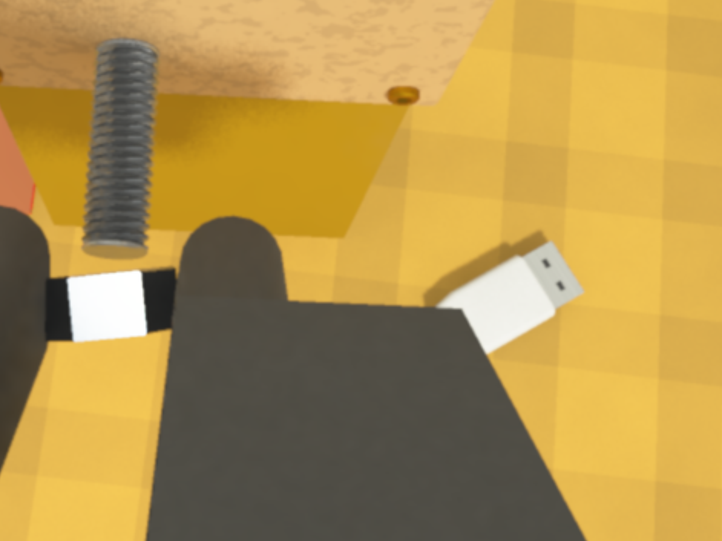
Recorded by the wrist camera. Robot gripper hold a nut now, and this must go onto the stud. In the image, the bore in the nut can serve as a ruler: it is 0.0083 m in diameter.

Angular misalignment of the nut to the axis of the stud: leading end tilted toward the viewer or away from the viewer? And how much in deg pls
Toward, 12 degrees

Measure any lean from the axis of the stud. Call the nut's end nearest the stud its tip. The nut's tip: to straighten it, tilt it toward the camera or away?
Away, by 12°.

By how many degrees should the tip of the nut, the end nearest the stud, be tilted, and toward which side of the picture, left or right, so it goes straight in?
9° to the right

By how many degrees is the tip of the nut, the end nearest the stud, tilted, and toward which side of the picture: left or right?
9° to the left

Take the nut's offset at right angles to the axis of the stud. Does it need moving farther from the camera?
Yes.

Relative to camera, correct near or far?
Far

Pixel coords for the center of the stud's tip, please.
(114, 252)

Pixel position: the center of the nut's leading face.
(107, 272)

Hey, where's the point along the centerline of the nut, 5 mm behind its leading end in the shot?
(112, 318)

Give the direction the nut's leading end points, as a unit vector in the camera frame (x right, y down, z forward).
[-0.10, -0.99, 0.04]

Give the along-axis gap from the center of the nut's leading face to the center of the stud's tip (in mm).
3.8 mm

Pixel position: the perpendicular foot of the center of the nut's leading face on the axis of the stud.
(112, 284)

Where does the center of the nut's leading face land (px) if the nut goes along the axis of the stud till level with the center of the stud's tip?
(110, 238)

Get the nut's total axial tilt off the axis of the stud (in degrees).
15 degrees
